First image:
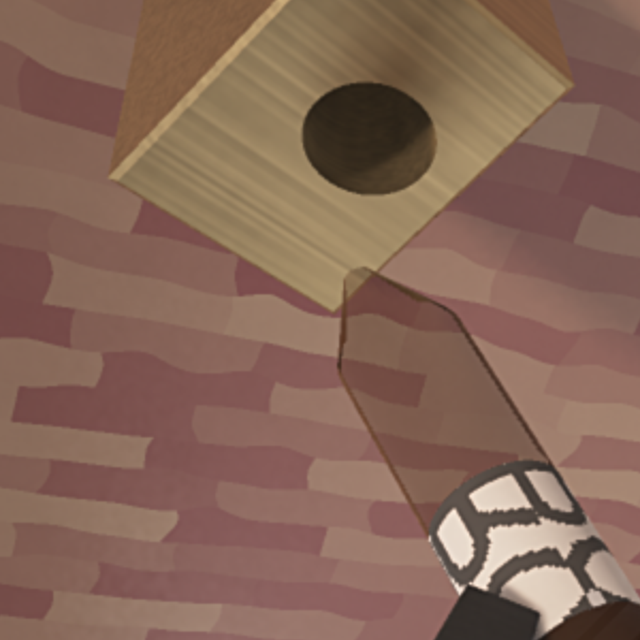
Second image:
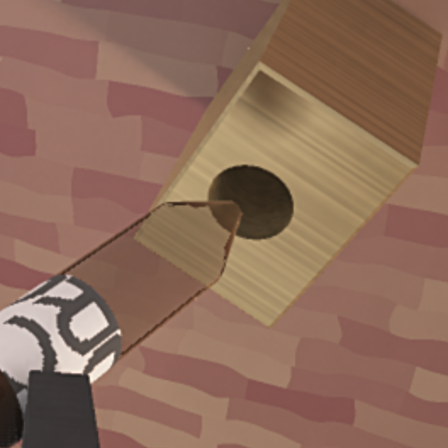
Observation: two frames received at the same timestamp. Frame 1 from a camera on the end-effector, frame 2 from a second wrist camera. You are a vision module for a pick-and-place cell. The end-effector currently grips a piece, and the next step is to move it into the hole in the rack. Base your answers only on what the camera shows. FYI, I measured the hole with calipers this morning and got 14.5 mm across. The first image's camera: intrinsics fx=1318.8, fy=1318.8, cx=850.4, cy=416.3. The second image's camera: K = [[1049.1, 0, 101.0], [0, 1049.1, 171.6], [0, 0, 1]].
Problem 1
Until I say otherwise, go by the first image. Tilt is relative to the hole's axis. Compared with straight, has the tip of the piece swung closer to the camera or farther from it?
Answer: closer
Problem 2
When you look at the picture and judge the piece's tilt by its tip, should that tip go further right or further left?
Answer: The tip should go further right.
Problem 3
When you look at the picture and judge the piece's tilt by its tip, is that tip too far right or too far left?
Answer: The tip is too far left.
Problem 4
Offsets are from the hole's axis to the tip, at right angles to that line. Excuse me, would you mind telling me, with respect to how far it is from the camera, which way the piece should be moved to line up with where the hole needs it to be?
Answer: Nearer the camera
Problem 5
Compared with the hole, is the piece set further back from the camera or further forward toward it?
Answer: Further back
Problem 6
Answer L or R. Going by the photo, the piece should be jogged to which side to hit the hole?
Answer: R
